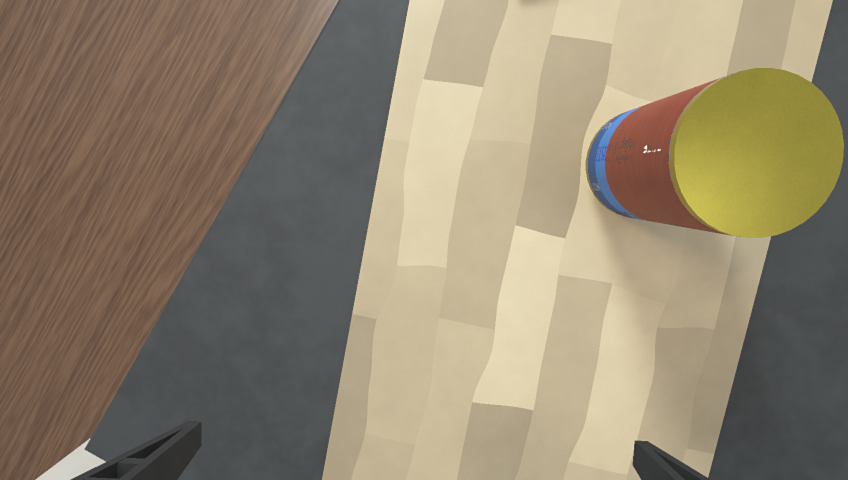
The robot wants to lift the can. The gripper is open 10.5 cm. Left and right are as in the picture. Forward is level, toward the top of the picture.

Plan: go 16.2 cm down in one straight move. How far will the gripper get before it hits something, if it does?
All the way
